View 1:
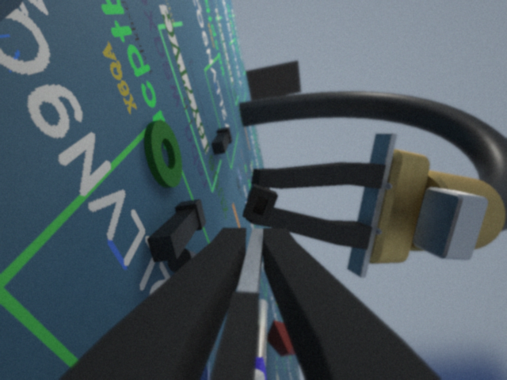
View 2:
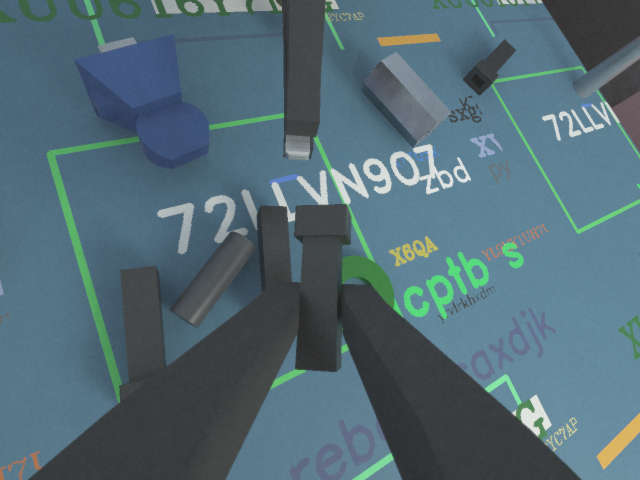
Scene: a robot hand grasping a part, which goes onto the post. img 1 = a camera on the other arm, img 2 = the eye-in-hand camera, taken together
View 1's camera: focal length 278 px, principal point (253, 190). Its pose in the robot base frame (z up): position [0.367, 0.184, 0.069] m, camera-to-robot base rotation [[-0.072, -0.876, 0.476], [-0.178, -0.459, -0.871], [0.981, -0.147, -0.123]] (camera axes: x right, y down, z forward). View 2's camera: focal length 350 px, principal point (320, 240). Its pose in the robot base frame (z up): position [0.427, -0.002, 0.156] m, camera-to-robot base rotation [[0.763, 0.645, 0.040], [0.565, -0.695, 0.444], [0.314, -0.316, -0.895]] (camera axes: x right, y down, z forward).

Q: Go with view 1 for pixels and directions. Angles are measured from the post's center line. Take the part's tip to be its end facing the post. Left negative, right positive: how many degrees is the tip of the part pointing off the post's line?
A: 4°
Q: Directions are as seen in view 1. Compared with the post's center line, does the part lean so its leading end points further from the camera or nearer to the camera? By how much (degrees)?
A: 2° nearer
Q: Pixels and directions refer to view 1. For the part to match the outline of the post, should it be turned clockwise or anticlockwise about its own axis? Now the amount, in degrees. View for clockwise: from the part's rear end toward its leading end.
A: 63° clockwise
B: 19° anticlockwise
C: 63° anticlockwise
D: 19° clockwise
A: D
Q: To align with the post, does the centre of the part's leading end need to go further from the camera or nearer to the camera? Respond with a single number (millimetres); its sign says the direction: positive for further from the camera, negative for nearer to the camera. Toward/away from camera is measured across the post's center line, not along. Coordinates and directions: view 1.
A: +9.4
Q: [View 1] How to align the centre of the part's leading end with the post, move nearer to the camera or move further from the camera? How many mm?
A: 9.4 mm further
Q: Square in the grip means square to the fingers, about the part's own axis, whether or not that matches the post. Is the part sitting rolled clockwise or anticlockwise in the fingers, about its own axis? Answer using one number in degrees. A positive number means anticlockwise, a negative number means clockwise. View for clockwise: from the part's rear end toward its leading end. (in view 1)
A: +11
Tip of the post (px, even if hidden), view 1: (258, 236)
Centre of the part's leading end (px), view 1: (260, 206)
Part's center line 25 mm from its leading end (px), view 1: (258, 197)
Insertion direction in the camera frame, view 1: [-0.07, 0.16, -0.98]
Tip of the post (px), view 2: (297, 157)
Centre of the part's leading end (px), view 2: (324, 211)
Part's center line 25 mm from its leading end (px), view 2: (322, 285)
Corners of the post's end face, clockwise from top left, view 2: (288, 155), (306, 156), (305, 160), (288, 159)
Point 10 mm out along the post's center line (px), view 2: (296, 183)
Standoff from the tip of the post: 19.6 mm
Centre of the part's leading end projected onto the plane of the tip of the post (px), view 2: (324, 159)
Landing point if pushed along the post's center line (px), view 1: (258, 215)
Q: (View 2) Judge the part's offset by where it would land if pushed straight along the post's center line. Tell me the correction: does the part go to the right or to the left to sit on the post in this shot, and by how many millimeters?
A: To the left, 9.4 millimeters
